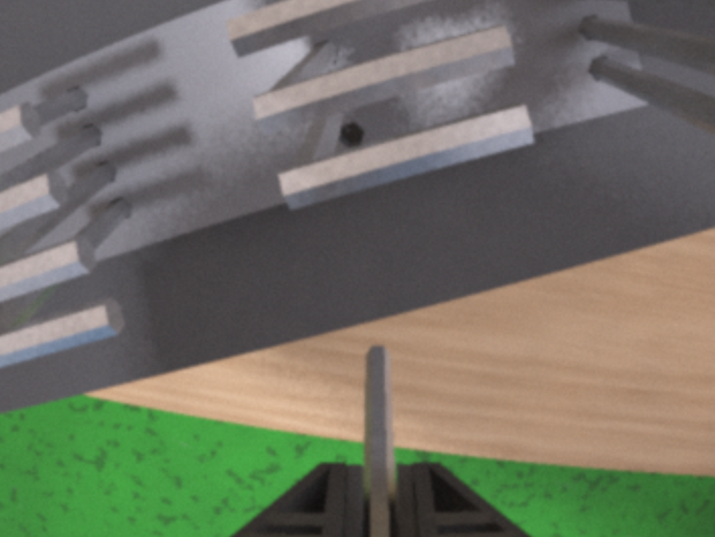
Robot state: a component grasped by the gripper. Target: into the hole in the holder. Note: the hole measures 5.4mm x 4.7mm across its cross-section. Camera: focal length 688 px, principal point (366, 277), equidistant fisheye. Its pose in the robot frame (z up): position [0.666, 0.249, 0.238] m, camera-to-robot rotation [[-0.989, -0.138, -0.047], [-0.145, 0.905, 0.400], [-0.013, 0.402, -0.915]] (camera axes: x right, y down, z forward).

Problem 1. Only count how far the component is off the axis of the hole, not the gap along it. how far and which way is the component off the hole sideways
6.9 mm right
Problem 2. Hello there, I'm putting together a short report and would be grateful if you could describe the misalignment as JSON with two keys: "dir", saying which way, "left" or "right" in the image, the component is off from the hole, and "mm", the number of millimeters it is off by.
{"dir": "right", "mm": 6.9}
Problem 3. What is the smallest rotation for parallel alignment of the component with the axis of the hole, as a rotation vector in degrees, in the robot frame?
[1, 0, 0]
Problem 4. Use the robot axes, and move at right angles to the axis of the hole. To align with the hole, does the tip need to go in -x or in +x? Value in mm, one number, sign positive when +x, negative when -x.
10.6
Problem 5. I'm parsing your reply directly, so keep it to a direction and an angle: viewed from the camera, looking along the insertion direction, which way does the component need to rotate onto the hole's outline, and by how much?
counterclockwise 16°
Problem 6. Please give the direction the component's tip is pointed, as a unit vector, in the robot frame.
[0.01, -0.02, -1.00]
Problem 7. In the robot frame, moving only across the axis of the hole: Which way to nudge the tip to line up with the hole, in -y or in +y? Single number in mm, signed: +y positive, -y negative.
-35.5
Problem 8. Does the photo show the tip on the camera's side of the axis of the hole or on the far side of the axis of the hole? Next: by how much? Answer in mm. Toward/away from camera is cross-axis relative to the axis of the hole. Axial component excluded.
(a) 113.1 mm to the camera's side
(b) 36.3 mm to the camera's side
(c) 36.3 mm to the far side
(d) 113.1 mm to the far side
c
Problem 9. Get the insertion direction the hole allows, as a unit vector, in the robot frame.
[0.00, 0.00, -1.00]
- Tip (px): (377, 353)
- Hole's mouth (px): (351, 135)
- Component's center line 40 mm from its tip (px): (379, 503)
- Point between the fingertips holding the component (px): (379, 489)
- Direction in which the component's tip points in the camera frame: [0.01, -0.42, 0.91]
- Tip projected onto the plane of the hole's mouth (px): (377, 308)
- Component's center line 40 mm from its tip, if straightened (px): (378, 500)
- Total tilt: 1°
